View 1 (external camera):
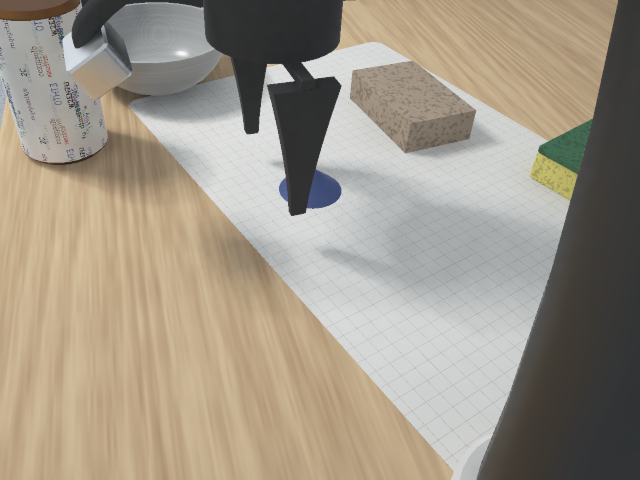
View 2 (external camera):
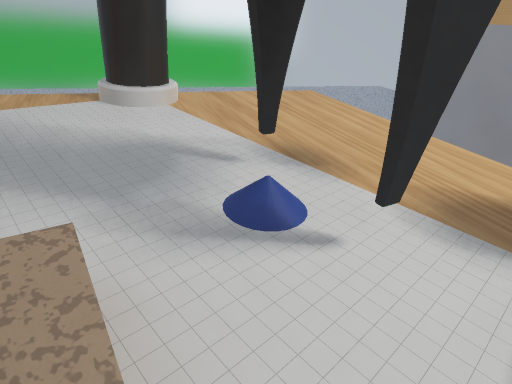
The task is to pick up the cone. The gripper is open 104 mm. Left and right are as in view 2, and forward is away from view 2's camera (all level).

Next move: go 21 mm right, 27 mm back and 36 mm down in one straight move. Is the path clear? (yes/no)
no
